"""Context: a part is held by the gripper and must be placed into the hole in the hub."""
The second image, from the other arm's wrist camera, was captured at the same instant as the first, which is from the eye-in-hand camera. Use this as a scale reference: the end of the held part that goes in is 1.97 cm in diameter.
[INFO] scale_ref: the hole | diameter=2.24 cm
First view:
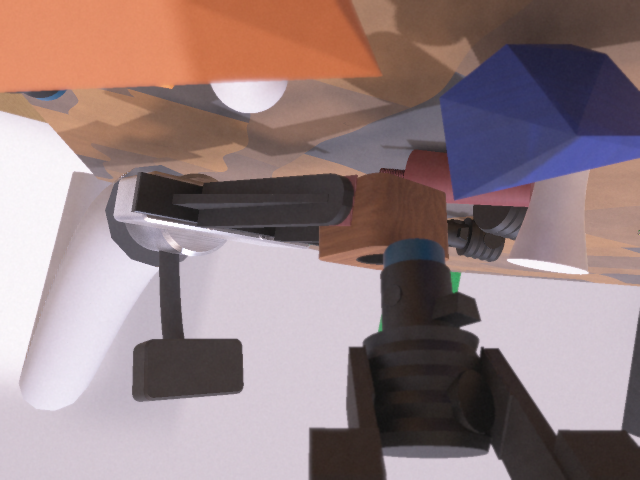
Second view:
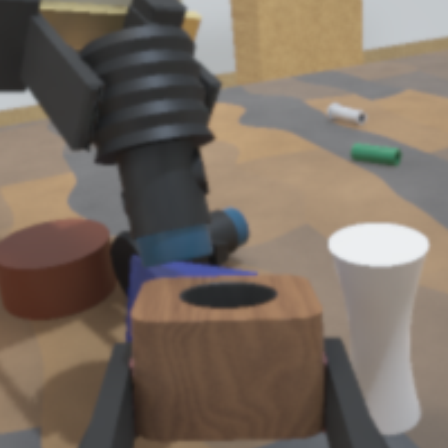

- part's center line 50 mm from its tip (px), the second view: [141, 83]
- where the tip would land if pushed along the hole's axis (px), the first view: [413, 244]
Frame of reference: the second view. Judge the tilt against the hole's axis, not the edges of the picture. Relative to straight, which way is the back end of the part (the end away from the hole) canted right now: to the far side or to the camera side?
Far side
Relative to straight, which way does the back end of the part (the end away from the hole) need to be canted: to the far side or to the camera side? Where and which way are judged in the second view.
Camera side
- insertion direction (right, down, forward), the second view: [0.03, 0.99, 0.10]
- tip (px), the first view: [413, 251]
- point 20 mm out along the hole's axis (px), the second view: [225, 209]
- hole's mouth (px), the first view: [386, 259]
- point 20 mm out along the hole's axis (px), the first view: [387, 312]
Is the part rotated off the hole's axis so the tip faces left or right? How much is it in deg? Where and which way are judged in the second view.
right, 10°
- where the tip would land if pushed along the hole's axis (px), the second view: [178, 270]
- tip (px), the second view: [178, 260]
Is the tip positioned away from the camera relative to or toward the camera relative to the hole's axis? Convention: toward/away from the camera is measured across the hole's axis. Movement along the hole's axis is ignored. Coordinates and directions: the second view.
away
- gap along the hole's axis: 0.26 cm
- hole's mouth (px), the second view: [228, 294]
